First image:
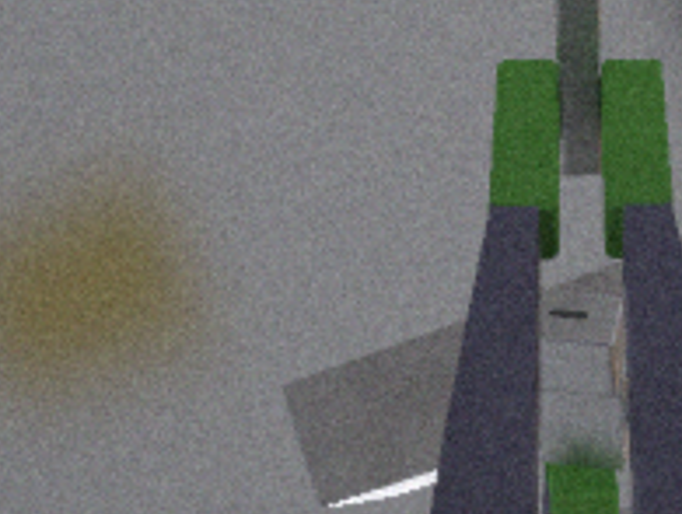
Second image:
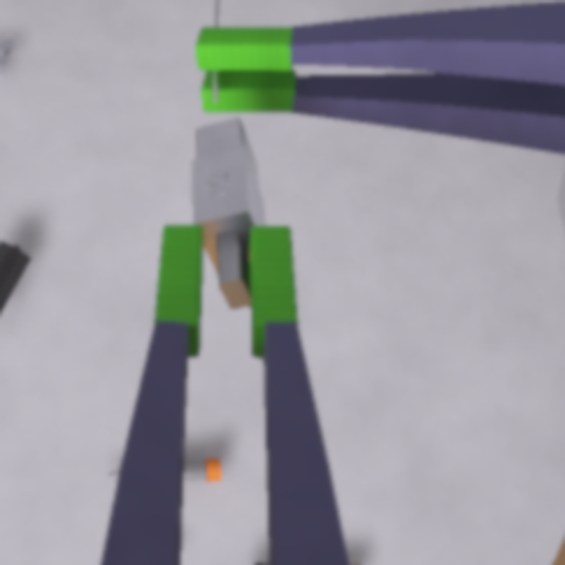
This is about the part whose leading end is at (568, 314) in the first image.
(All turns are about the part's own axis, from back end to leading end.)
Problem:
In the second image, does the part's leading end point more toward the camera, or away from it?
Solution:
Away

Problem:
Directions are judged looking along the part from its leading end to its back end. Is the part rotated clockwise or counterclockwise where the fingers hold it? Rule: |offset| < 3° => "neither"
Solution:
Clockwise

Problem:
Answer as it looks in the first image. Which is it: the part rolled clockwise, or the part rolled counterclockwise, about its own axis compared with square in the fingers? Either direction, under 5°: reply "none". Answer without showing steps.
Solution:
Clockwise
